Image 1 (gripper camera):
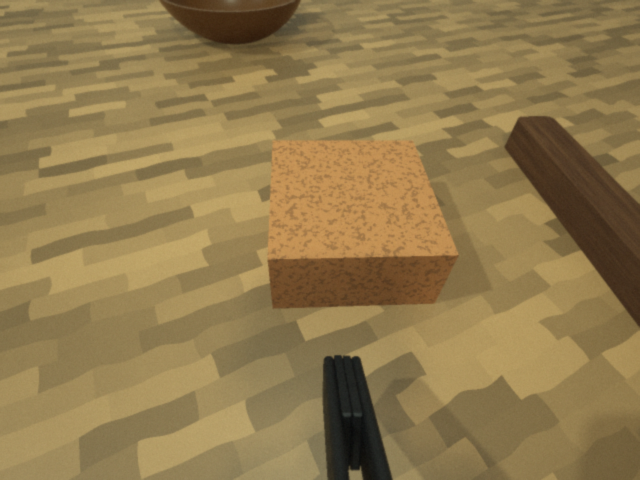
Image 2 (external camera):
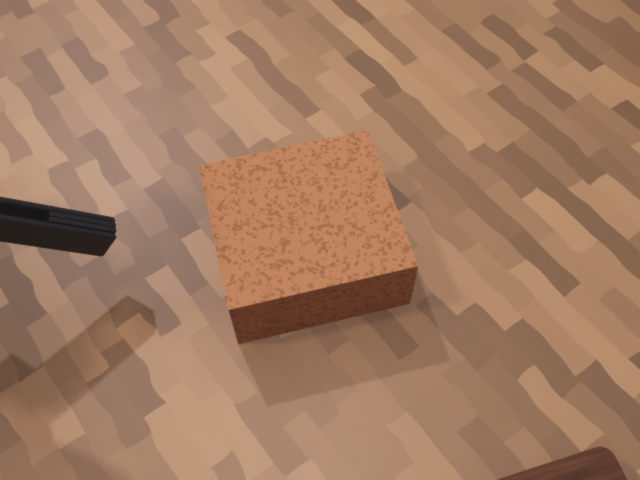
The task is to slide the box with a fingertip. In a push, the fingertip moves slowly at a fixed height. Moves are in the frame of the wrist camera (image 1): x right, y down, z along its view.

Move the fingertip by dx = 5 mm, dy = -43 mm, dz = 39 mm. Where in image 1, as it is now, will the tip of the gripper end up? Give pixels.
(348, 240)

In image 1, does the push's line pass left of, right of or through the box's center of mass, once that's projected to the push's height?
Through it

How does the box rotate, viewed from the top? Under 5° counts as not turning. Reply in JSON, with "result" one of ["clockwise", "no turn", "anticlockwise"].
{"result": "no turn"}

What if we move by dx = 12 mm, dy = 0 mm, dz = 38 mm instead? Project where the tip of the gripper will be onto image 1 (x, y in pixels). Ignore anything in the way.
(364, 344)

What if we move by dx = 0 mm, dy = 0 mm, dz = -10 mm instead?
(343, 391)

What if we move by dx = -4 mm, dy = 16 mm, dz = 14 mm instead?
(327, 409)

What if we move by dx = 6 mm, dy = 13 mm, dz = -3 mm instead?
(361, 422)
